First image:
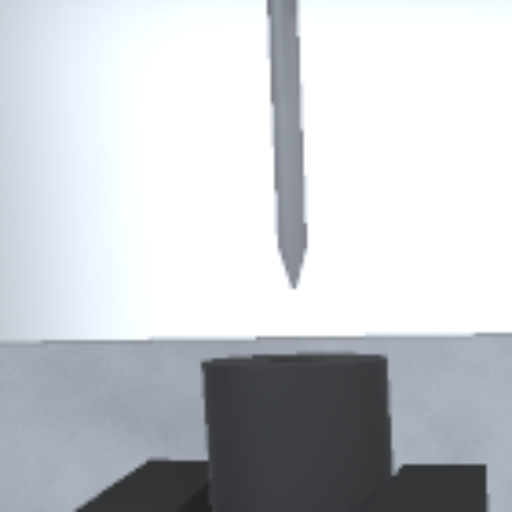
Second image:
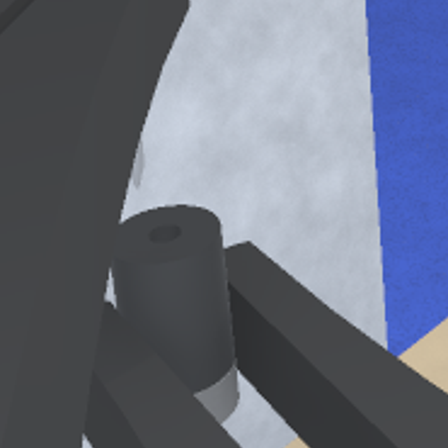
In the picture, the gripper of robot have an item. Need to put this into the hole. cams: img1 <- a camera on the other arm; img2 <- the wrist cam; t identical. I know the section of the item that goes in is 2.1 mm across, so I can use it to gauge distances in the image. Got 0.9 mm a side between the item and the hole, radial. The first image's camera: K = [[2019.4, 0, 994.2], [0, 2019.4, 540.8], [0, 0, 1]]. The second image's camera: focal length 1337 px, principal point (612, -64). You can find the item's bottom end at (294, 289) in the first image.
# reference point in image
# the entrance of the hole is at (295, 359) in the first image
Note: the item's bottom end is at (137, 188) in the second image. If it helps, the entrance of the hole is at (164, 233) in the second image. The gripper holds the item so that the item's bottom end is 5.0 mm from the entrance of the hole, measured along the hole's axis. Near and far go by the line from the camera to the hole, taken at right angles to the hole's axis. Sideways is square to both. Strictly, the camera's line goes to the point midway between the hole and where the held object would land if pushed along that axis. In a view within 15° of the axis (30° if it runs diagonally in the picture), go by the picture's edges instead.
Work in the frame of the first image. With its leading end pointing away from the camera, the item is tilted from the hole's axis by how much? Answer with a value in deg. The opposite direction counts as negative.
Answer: 0
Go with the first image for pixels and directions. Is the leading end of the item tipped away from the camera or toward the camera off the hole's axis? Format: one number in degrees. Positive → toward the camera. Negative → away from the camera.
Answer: 0
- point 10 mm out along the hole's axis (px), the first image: (287, 222)
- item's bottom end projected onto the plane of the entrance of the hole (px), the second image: (142, 225)
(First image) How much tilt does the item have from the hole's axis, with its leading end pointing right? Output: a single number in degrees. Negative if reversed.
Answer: -1
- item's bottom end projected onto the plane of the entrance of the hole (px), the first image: (298, 356)
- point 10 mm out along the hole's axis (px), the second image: (155, 159)
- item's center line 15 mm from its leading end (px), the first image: (285, 85)
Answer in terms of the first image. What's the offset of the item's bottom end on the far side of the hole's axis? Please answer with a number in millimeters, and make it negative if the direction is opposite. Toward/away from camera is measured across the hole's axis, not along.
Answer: 4
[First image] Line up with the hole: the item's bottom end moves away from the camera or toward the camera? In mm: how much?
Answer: toward, 4 mm
